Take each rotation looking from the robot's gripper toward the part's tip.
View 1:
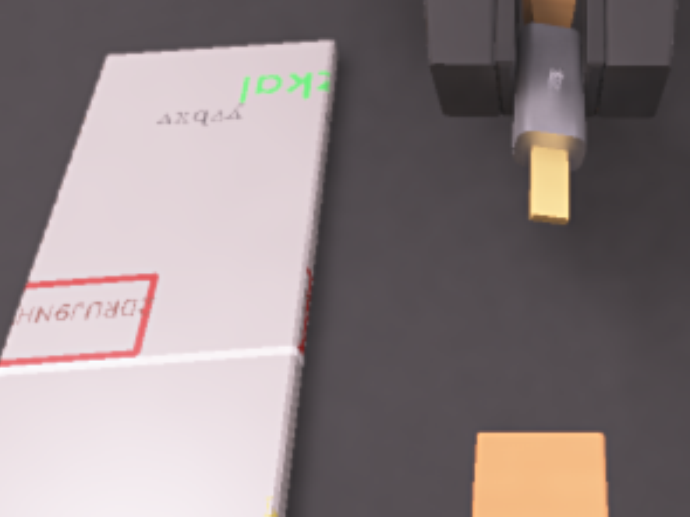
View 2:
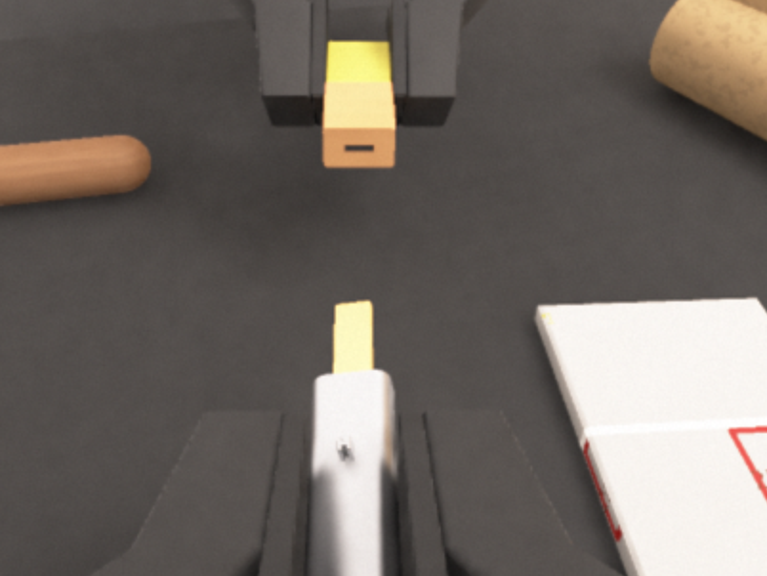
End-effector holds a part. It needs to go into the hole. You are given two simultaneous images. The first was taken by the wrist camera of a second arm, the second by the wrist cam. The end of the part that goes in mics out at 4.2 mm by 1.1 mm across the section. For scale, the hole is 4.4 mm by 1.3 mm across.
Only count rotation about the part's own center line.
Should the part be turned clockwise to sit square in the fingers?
Yes
